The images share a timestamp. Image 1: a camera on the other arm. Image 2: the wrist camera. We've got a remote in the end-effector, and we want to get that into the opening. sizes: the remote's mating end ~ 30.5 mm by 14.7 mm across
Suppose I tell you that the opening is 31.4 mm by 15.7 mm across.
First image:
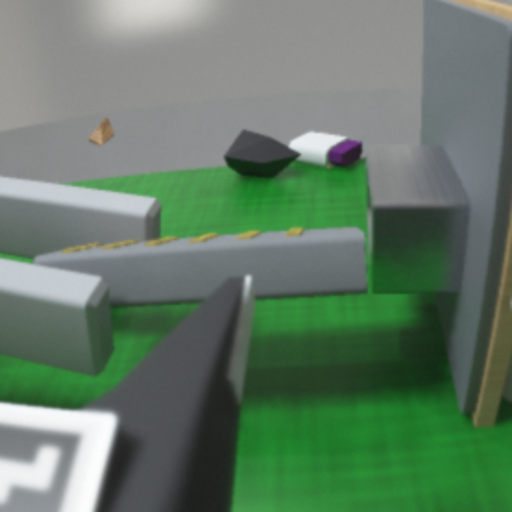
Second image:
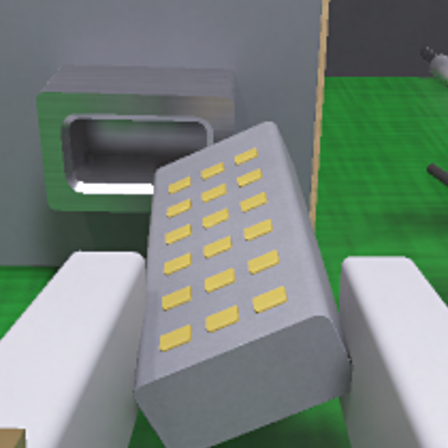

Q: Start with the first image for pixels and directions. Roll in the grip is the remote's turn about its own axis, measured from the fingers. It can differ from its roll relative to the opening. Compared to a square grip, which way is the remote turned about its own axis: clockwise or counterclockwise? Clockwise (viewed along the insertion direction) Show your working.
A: Across its leading end, its midline runs from (360, 229) to (362, 285)
Square in the fingers, that would run from (361, 232) to (361, 280)
So it's rolled about 25° counterclockwise
Answer: Counterclockwise
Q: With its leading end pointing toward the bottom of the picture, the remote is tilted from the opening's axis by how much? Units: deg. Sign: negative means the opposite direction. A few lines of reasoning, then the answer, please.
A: Leading end at (361, 257)
50 mm back along its center line: (175, 268)
If it were straight, that would be at (177, 262)
The difference has a component of 6.1 px toward the bottom of the picture
At about 3.69 px/mm, that's 6.1 / 3.69 = 1.7 mm
Its rear end leans asin(1.7 / 50) = 2° that way, so its leading end points toward the top of the picture
Answer: -2
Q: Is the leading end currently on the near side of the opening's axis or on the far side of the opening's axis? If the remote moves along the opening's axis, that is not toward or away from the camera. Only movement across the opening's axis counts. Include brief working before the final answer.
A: The first image: leading end at (361, 257), opening at (369, 214)
The second image: leading end at (225, 173), opening at (138, 155)
Let g be the gap along the axis, d the offset away from the first image's camera, and s the offset downward in the first image
s ≈ 12.0 mm
In the first image it looks 2.2 mm out along the axis: 1.0 g + 0.03 d = 2.2
In the second image it looks -3.1 mm out along the axis: 0.36 g + 0.7 d + 0.61 s = -3.1
Solving: g = 2.7 mm, d = -16.3 mm
Answer: Near side
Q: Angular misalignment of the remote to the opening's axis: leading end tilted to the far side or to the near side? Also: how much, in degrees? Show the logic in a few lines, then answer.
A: Leading end at (361, 257)
50 mm back along its center line: (175, 268)
If it were straight, that would be at (177, 262)
The difference has a component of 3.2 px to the near side
At about 1.21 px/mm, that's 3.2 / 1.21 = 2.6 mm
Its rear end leans asin(2.6 / 50) = 3° that way, so its leading end points to the far side
Answer: 3 degrees to the far side
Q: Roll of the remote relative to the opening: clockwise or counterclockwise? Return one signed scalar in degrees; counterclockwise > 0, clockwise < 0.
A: 25
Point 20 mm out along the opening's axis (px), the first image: (301, 215)
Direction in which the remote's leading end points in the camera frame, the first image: [1.00, -0.06, 0.03]
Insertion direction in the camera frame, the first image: [1.00, -0.02, -0.02]
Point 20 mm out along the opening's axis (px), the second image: (127, 188)
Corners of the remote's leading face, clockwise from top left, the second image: (151, 171), (273, 117), (298, 174), (179, 225)
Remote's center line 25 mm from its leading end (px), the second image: (229, 217)
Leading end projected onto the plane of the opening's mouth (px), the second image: (225, 168)
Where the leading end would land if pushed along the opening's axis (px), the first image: (372, 257)
